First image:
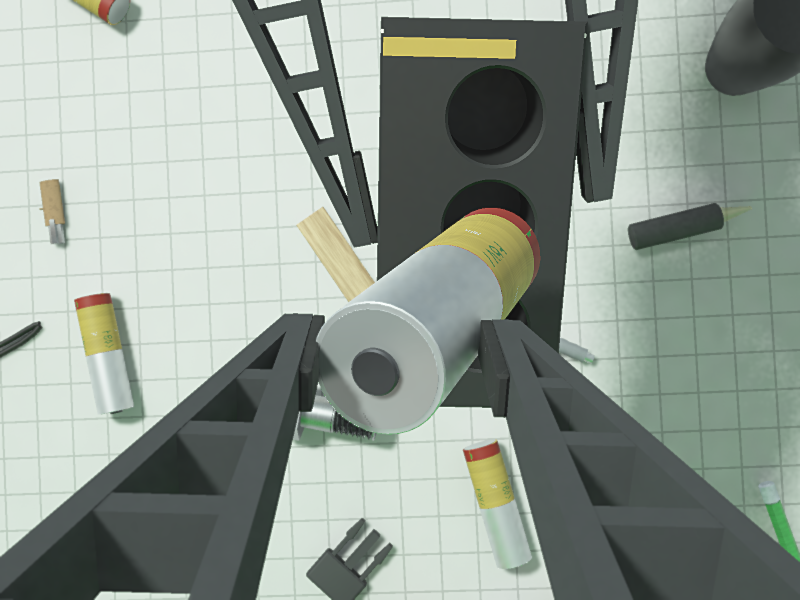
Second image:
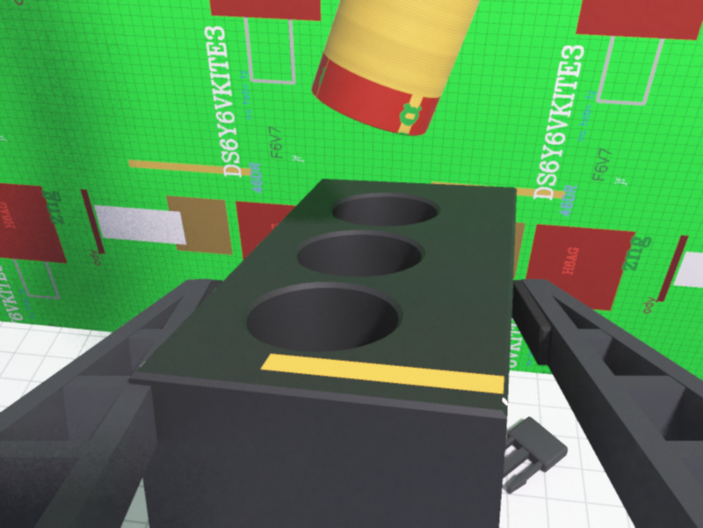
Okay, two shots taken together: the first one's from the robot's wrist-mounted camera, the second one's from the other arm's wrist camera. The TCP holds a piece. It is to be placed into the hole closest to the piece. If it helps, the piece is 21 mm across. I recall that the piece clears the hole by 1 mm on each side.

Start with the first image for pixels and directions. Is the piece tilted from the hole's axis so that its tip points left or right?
right

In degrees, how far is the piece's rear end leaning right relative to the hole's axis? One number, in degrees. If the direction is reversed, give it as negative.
-20.6
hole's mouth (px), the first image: [489, 227]
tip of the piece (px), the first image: [493, 254]
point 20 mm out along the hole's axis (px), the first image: [499, 248]
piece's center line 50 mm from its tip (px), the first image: [420, 326]
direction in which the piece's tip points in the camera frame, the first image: [0.35, -0.29, 0.89]
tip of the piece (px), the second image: [368, 111]
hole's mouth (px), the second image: [359, 251]
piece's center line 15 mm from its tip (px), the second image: [400, 25]
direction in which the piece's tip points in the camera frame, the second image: [-0.33, 0.85, 0.41]
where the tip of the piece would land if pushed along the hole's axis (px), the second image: [369, 252]
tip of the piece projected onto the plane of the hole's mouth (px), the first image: [481, 227]

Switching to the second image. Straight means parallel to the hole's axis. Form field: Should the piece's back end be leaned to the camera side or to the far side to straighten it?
The back end should be leaned 3.9° to the far side.

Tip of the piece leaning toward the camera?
No

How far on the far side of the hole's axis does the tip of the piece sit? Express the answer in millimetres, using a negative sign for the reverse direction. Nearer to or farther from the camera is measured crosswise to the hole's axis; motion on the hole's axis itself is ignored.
-0.5
